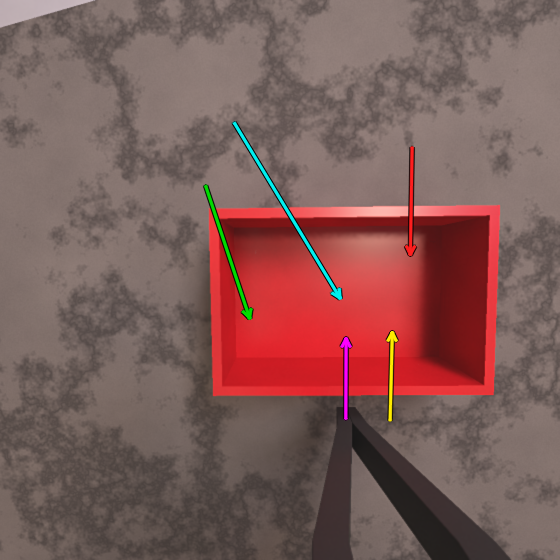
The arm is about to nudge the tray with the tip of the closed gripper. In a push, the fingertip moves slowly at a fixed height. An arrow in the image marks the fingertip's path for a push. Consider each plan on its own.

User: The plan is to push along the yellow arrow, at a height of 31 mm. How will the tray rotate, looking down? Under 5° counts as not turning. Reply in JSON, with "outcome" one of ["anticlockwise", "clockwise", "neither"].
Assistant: {"outcome": "anticlockwise"}

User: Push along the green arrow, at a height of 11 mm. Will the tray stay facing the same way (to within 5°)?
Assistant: No.
